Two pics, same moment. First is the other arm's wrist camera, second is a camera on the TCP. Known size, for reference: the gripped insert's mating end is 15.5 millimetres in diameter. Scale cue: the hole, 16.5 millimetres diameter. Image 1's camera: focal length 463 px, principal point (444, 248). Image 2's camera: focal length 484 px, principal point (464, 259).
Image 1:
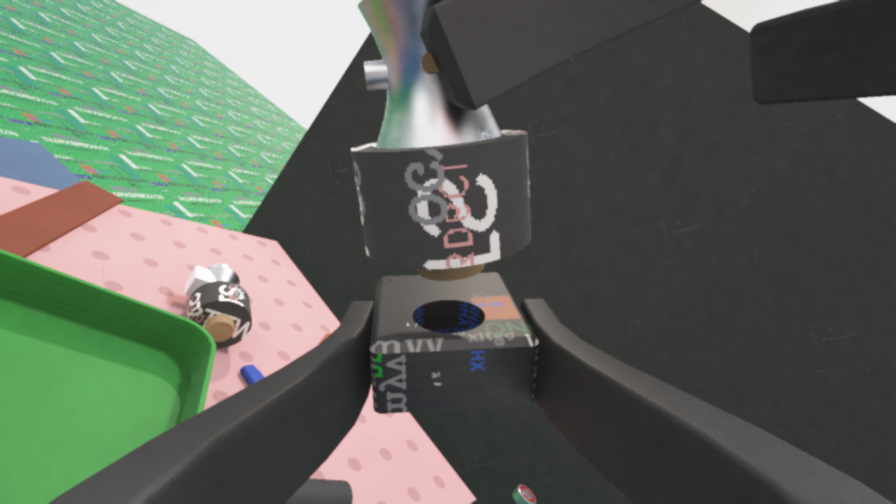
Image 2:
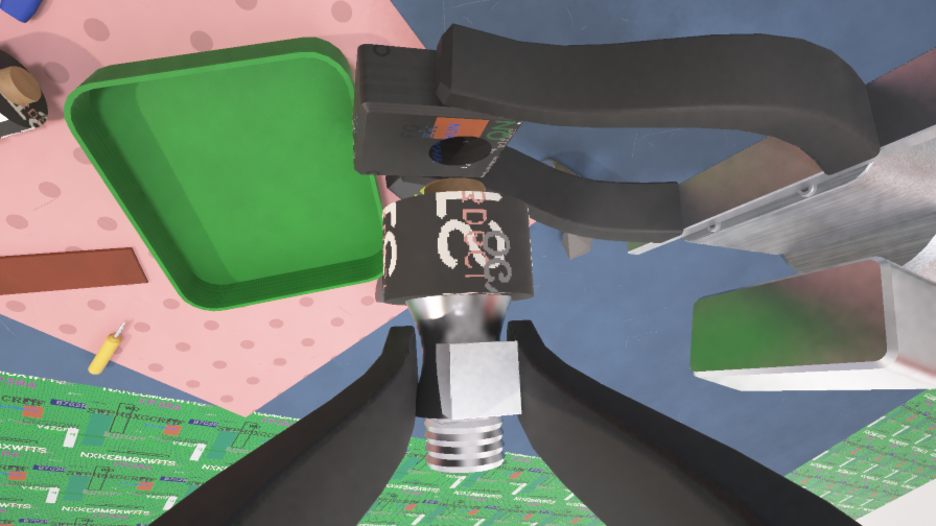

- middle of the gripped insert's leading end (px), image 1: (450, 268)
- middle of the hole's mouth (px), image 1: (448, 315)
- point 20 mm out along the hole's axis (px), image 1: (449, 230)
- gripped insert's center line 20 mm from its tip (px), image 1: (442, 180)
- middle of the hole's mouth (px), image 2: (460, 151)
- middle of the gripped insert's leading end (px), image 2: (454, 187)
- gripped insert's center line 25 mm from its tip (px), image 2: (458, 286)
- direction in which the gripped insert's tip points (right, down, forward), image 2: [-0.04, -0.99, 0.16]
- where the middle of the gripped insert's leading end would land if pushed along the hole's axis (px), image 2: (451, 150)
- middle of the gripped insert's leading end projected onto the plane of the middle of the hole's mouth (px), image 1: (450, 310)
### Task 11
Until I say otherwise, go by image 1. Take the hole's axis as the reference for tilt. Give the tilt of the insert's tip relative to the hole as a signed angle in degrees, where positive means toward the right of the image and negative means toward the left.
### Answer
+5°
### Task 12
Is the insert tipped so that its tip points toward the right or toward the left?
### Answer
Its tip points toward the right.
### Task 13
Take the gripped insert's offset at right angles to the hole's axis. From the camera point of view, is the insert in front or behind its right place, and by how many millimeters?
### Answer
Behind, 3 mm
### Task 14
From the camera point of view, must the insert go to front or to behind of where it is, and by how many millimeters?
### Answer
To front, 3 mm
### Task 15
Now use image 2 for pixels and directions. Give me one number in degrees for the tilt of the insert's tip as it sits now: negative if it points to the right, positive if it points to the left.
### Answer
-3°
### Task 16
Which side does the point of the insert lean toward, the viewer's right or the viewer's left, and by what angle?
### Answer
The viewer's right, 3°
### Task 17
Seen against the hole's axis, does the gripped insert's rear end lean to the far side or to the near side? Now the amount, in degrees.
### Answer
5° to the far side
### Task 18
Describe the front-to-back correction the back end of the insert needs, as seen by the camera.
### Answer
Leaning toward the camera
